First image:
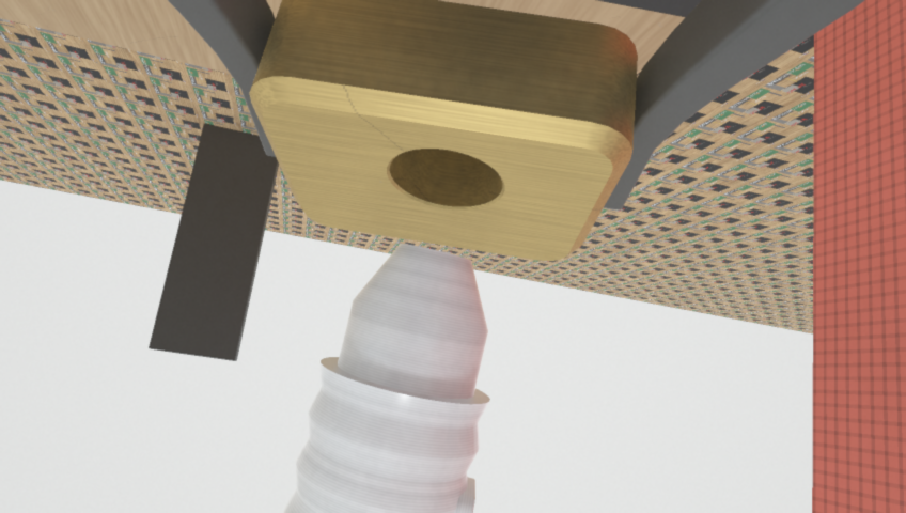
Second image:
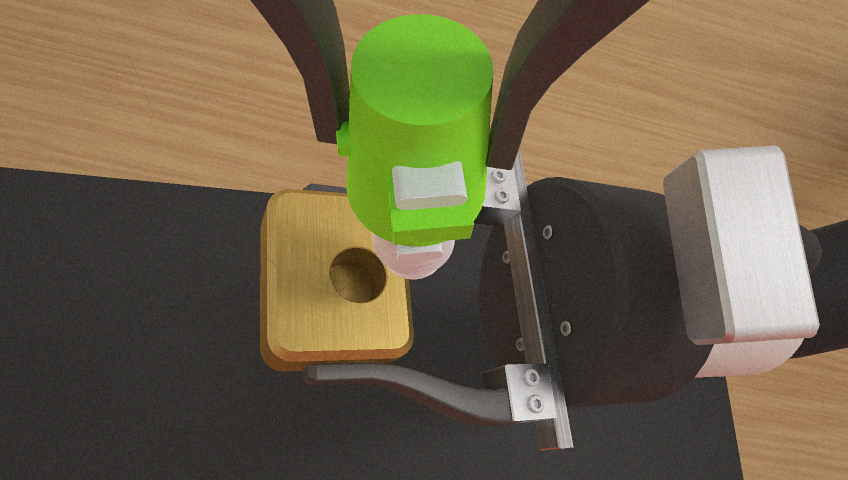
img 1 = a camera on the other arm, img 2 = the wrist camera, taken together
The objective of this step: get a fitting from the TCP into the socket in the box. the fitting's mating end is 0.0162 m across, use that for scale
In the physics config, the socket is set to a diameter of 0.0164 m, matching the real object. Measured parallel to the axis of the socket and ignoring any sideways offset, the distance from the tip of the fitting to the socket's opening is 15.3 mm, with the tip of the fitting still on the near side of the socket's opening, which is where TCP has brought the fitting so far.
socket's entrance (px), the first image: (445, 181)
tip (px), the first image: (435, 252)
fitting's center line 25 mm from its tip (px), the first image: (386, 462)
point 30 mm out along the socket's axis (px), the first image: (406, 390)
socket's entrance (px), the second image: (359, 274)
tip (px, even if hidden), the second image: (412, 261)
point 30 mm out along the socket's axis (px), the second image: (392, 235)
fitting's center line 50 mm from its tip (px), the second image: (417, 158)
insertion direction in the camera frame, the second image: [-0.36, 0.37, 0.86]
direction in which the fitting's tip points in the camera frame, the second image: [-0.04, 0.43, 0.90]
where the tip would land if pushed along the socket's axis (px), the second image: (394, 279)
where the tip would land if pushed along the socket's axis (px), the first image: (456, 143)

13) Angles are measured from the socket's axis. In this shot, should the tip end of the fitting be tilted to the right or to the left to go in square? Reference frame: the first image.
It should be tilted to the left.

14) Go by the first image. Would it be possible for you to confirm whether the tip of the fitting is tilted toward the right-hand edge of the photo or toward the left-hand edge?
It is tilted toward the right-hand edge.

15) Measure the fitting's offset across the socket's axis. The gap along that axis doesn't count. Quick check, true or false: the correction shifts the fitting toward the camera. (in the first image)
False

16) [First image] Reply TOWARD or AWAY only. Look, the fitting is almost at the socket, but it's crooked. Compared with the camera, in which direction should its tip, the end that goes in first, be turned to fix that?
AWAY

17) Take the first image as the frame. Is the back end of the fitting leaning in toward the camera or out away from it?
away

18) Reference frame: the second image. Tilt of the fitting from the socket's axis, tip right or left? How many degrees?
right, 19.2 degrees

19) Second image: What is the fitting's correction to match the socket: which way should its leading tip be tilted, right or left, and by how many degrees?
Left, 19.2 degrees
